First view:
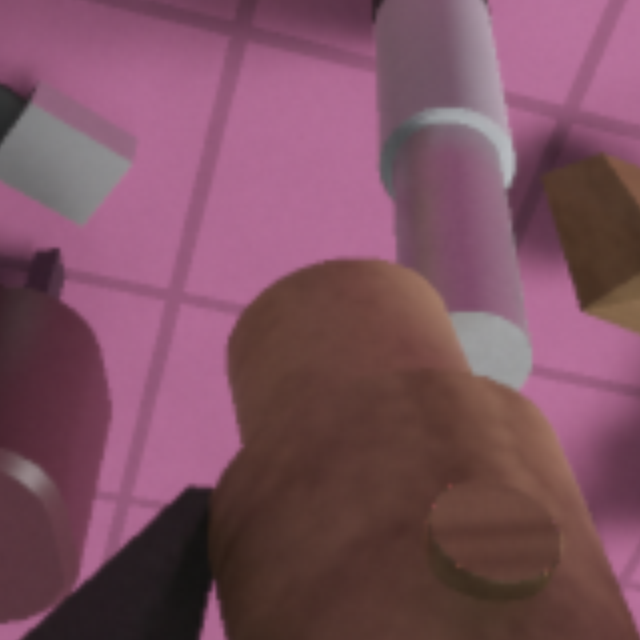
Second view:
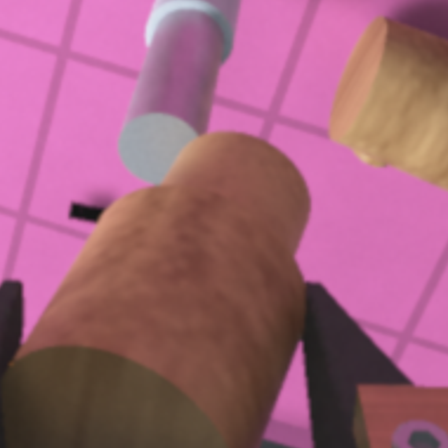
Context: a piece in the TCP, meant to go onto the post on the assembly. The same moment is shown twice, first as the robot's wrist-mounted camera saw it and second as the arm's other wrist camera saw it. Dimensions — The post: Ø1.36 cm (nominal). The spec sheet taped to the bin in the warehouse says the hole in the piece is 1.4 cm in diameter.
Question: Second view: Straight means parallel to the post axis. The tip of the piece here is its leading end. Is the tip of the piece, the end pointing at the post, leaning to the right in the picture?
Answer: Yes

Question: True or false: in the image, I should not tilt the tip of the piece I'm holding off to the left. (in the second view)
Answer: False

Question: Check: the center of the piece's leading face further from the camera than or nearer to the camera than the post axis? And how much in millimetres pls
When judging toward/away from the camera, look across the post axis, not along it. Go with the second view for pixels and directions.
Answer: further, 3 mm

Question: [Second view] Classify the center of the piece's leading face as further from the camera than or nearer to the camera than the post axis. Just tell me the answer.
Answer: further
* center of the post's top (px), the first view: (466, 362)
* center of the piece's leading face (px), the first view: (338, 346)
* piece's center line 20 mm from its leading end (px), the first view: (384, 495)
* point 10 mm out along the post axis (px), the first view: (473, 431)
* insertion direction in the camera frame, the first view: [-0.05, -0.62, 0.79]
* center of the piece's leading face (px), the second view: (240, 191)
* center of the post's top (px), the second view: (160, 150)
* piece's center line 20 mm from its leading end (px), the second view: (199, 275)
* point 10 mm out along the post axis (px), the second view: (149, 188)
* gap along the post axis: 3 mm
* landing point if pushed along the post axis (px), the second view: (242, 181)
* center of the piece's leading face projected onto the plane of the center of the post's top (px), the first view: (338, 328)
